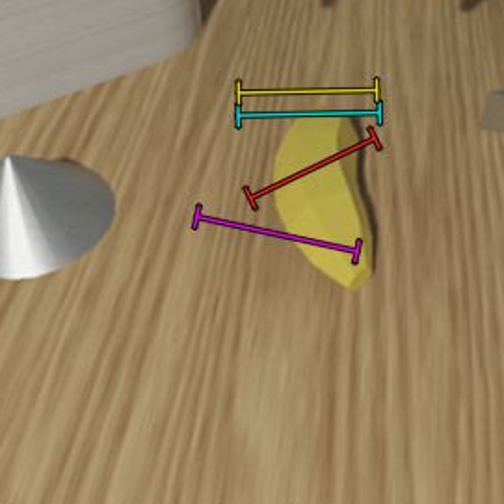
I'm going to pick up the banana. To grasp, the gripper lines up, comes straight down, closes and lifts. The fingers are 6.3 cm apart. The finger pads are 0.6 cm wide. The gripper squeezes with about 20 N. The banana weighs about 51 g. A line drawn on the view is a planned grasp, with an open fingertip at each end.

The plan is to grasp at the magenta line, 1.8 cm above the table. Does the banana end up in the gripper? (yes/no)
no
